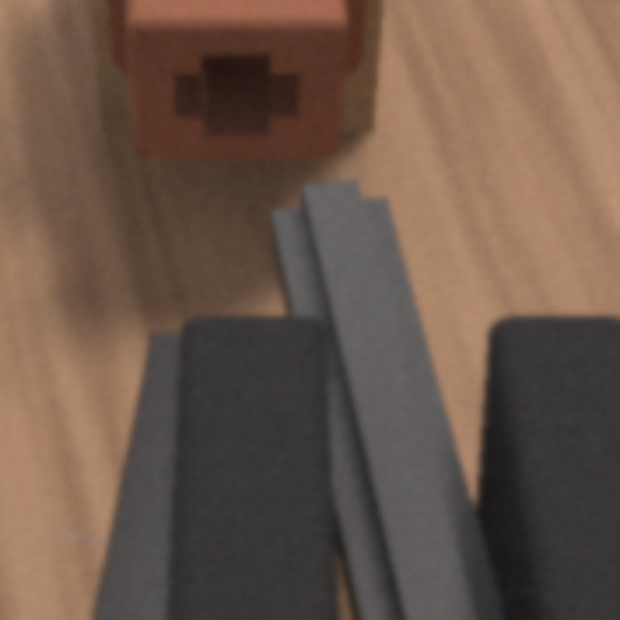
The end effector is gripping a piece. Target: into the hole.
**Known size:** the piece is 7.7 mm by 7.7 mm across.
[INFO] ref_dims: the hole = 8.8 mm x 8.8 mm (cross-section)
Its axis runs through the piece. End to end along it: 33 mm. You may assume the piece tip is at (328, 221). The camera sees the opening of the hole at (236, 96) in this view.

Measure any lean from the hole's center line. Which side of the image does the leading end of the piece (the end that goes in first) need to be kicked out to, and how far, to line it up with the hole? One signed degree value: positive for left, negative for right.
-9°
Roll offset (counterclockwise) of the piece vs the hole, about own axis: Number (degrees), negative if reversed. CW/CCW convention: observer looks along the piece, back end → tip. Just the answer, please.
0
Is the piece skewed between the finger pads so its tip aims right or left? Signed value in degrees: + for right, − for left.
-9
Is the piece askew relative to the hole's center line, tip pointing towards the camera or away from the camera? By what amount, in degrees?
away, 5 degrees
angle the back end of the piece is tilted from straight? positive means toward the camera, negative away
+5°
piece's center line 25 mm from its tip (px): (408, 544)
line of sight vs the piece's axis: 49 degrees
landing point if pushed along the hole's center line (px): (324, 99)
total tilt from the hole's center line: 10 degrees
